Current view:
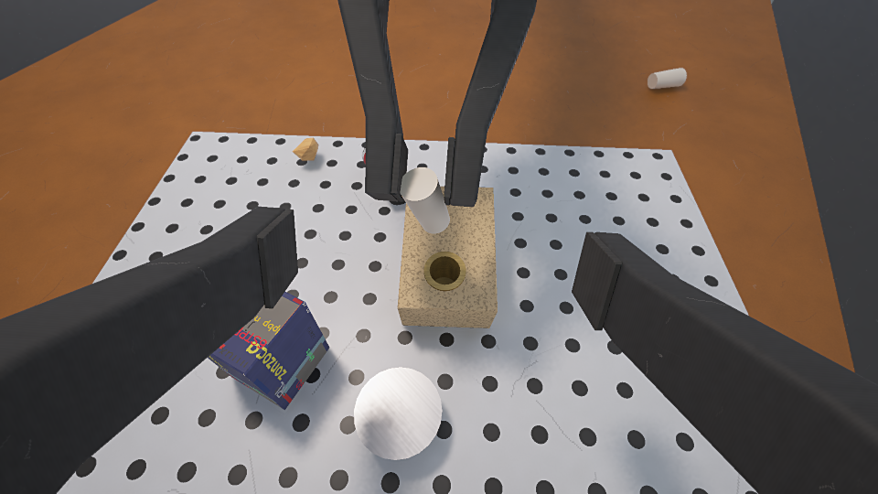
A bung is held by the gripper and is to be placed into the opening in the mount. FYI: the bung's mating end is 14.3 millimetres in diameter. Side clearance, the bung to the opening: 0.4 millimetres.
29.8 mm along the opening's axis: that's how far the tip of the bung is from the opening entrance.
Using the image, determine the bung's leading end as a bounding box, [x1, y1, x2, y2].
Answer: [421, 208, 449, 233]
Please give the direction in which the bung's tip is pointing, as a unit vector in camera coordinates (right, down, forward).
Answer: [0.23, 0.44, 0.87]
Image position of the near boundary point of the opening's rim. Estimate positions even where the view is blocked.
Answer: (444, 284)
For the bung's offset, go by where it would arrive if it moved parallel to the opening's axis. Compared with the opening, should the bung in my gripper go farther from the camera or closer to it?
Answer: It should go closer to the camera.
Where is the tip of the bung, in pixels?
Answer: (435, 220)
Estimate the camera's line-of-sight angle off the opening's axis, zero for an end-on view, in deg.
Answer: 23 degrees
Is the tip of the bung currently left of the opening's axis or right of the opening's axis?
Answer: left
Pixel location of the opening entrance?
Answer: (444, 270)
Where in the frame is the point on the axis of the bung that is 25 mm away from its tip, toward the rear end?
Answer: (420, 188)
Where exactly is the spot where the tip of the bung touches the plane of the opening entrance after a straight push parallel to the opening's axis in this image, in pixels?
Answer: (435, 250)
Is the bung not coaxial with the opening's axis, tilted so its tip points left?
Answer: no
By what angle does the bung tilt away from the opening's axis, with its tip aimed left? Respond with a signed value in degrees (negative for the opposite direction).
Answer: -14
